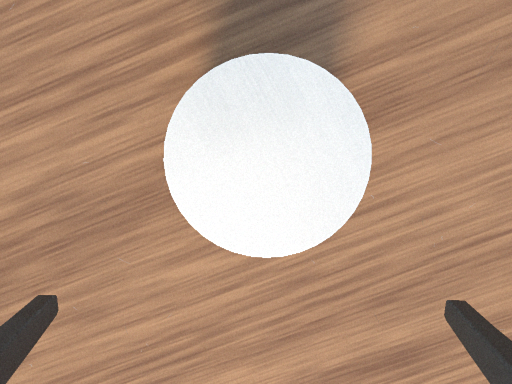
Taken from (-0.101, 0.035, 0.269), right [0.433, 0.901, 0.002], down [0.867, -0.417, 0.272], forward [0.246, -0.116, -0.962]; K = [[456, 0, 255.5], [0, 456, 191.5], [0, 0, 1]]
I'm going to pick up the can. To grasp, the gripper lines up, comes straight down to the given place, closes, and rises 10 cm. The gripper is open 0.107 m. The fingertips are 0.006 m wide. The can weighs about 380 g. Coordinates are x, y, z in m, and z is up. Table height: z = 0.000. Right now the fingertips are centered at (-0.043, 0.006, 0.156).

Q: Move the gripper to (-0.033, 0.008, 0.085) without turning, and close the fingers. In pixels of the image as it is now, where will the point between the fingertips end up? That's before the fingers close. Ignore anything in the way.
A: (268, 238)

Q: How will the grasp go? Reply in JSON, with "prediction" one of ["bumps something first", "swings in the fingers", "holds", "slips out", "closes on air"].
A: {"prediction": "slips out"}

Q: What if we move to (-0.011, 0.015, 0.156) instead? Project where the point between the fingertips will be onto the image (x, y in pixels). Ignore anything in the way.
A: (326, 383)

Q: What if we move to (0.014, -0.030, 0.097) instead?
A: (236, 371)

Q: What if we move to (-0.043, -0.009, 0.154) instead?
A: (203, 322)
